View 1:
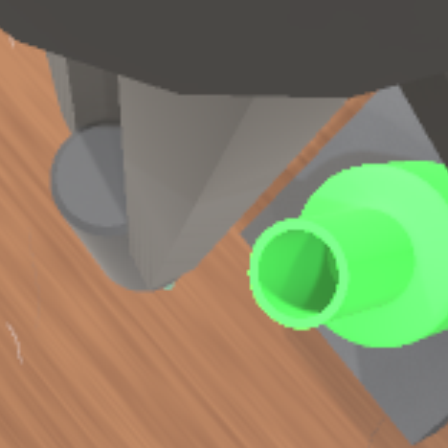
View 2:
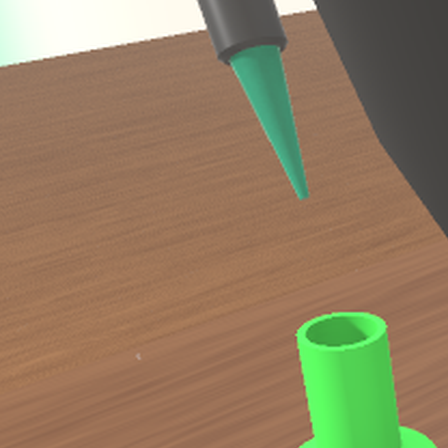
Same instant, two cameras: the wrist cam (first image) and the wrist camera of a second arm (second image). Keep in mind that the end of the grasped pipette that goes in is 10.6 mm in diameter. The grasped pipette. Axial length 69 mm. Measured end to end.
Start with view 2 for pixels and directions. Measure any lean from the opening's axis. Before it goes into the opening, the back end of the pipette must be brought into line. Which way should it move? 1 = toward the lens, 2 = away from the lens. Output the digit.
1
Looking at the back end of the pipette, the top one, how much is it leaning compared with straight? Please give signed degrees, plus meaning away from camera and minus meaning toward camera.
+29°
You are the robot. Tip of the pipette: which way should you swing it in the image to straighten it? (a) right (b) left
b
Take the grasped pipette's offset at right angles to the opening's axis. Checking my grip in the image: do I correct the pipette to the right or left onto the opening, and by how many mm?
Right, 3.4 mm
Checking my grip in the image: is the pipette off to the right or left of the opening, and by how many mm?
Left, 3.4 mm
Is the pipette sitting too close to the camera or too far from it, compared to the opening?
Too close
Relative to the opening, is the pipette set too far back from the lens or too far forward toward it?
Too far forward toward the lens, 6.4 mm.
